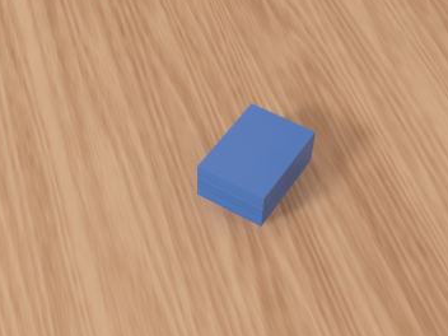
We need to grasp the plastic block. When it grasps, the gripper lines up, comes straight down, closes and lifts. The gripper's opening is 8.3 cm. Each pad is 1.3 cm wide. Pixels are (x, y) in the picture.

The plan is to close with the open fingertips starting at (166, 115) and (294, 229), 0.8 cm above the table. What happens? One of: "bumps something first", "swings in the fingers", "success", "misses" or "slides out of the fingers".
success
